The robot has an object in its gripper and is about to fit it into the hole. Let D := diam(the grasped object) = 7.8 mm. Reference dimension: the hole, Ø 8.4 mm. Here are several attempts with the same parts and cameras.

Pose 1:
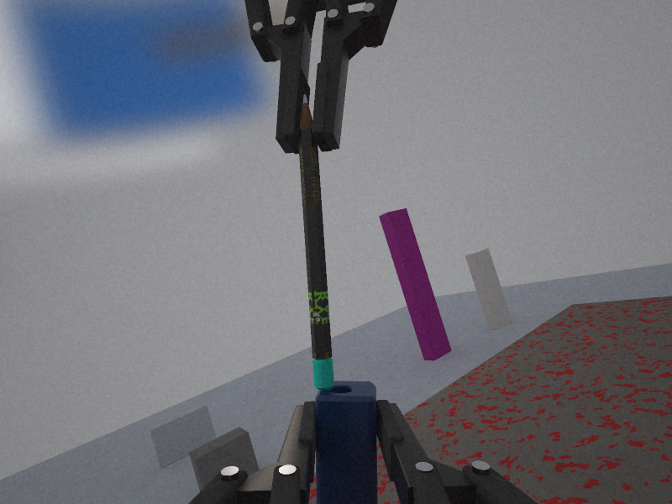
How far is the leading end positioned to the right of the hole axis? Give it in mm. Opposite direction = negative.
-6.4
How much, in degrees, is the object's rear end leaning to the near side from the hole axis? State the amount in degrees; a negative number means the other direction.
-1
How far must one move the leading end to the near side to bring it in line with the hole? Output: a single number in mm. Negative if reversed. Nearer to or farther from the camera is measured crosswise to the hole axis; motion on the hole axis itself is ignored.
1.1
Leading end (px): [324, 387]
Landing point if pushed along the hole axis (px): [324, 388]
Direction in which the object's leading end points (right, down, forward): [0.07, 1.00, -0.04]

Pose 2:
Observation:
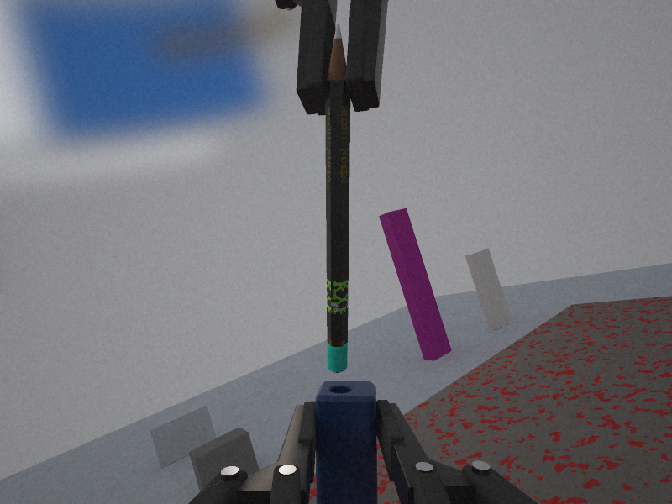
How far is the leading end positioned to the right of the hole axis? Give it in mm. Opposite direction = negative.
-1.2
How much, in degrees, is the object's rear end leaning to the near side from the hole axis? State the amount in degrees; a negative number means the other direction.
20
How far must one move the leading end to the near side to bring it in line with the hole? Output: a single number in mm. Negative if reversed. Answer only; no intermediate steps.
-0.5
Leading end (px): [337, 368]
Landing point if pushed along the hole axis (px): [337, 389]
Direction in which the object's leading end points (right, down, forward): [0.00, 0.95, 0.32]

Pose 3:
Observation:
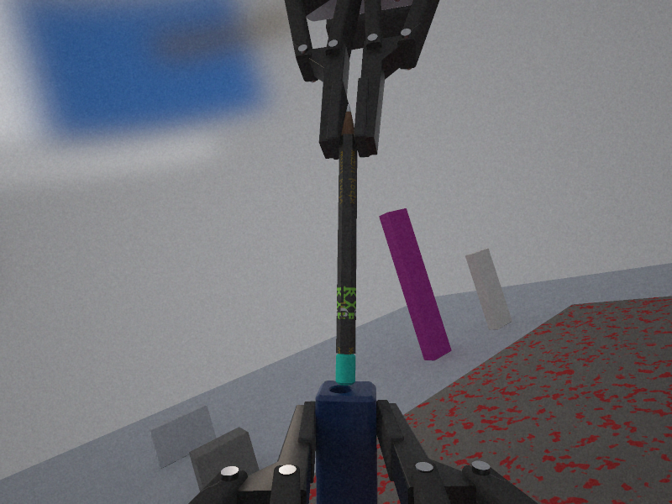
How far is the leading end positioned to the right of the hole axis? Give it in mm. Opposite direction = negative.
1.8
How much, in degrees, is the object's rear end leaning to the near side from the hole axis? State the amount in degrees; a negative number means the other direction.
-7
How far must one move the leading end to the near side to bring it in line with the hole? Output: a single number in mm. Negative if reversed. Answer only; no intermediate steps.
1.1
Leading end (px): [345, 383]
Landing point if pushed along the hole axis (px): [345, 388]
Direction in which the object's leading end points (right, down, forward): [-0.02, 0.99, -0.14]
